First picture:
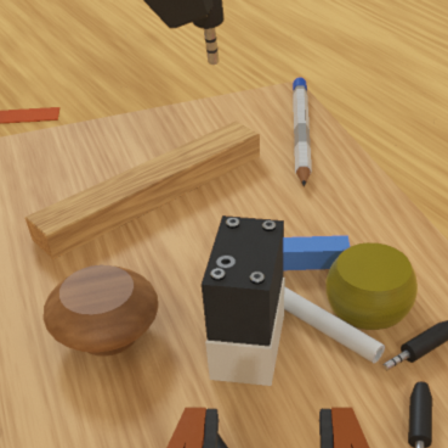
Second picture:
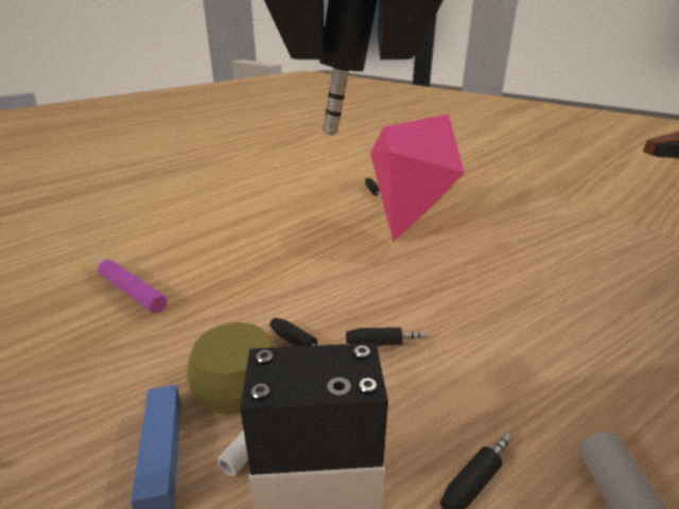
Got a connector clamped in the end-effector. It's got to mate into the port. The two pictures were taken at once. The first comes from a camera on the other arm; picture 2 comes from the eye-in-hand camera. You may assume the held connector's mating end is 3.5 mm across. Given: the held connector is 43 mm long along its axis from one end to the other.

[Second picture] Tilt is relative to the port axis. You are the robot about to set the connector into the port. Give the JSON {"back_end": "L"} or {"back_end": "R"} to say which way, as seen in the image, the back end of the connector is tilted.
{"back_end": "R"}
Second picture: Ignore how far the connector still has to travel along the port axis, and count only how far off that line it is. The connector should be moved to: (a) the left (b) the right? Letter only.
b
